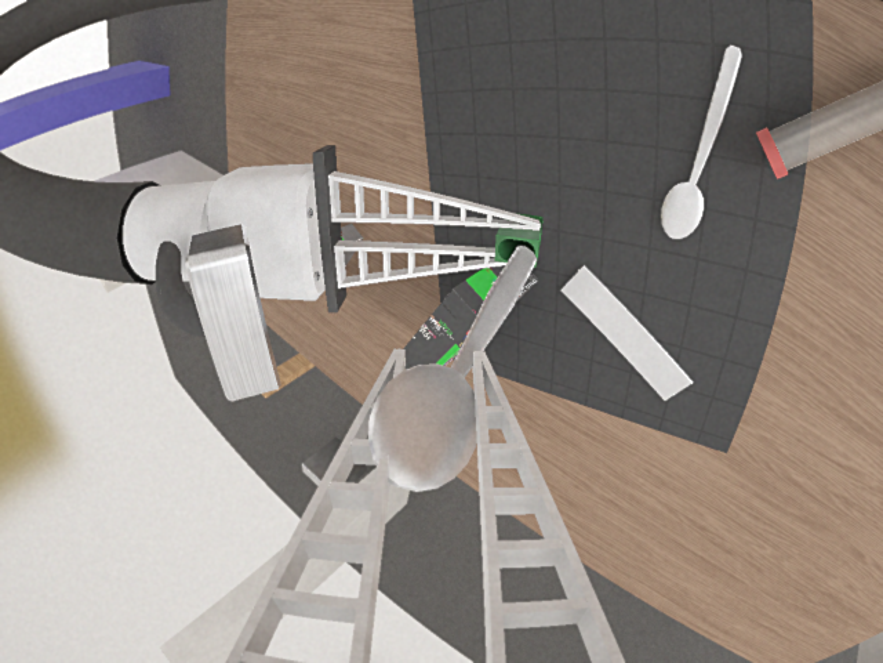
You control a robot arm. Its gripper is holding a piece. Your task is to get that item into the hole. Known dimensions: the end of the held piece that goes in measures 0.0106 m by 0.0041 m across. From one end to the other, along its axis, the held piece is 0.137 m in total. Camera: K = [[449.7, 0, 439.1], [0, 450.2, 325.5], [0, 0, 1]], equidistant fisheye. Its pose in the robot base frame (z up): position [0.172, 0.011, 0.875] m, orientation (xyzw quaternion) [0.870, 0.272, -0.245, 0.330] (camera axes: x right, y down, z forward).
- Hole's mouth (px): (516, 251)
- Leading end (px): (528, 251)
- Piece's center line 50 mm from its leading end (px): (500, 300)
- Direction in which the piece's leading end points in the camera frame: [0.37, -0.50, 0.78]
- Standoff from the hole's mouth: 8.1 mm
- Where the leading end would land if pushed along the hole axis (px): (529, 245)
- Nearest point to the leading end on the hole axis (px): (514, 257)

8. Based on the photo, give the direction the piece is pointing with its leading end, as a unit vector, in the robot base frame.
[-0.24, -0.12, -0.96]

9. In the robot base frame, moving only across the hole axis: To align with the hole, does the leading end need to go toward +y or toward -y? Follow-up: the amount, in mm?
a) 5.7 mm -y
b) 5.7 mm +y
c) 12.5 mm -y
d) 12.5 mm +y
a

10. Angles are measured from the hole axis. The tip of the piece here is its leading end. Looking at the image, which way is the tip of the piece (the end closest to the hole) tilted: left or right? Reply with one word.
right

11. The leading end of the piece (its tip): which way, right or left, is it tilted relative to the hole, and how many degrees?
Right, 7°

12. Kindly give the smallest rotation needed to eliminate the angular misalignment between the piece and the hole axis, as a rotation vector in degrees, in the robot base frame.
[-3, 6, 0]

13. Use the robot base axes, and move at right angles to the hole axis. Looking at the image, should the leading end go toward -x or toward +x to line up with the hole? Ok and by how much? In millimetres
-x, 3.6 mm

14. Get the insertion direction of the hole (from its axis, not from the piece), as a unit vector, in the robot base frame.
[-0.34, -0.17, -0.92]

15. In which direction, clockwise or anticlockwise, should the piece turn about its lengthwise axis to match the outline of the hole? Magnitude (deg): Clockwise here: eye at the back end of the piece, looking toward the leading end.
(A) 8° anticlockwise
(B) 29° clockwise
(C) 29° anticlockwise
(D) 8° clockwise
C

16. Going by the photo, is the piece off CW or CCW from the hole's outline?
It's off 29° CW.

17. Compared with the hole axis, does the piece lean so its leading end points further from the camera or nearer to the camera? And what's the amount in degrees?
Nearer, 1°

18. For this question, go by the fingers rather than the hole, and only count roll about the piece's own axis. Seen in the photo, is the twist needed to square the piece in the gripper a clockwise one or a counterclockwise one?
It's a counterclockwise twist.

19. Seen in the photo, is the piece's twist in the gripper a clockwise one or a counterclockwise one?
It's a clockwise twist.

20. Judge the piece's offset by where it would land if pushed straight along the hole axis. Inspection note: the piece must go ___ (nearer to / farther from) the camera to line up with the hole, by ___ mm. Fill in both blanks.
Farther from, 4.6 mm

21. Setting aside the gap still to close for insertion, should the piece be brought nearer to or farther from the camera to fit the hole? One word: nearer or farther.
farther
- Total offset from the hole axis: 7.1 mm
